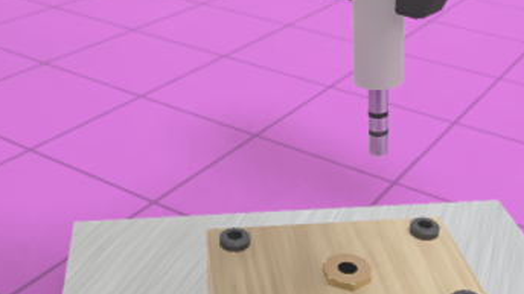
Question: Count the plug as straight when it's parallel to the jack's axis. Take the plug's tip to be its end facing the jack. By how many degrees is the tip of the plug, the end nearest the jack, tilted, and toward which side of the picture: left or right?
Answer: 7° to the right

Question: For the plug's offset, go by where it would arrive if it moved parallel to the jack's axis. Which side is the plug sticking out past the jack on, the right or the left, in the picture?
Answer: right

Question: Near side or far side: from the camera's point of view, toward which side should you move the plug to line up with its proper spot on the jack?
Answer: Near side

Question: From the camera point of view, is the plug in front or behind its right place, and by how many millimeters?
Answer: Behind, 4.0 mm
